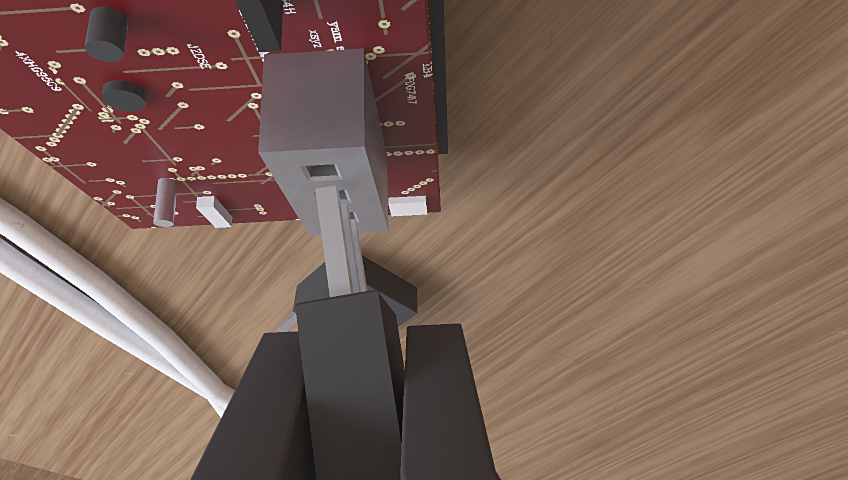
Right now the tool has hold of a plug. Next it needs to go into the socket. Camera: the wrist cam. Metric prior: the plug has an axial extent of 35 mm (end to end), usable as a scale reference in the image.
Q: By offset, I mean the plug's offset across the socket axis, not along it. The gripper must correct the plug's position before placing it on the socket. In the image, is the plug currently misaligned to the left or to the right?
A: To the right
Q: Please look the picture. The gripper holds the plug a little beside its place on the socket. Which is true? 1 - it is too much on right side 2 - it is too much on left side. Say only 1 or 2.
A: 1
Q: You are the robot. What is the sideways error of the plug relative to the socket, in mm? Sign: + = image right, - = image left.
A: +0.8 mm
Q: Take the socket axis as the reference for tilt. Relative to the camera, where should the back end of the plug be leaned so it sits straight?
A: Toward the camera
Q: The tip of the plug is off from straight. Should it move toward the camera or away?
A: away
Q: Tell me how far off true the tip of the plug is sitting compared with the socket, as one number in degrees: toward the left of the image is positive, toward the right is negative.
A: 8°
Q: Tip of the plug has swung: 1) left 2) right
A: 1
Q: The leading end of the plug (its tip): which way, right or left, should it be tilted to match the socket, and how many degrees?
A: Right, 8°
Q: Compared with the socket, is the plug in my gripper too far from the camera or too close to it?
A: It's too close to the camera.
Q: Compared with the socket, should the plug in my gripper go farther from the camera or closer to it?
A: It should go farther from the camera.
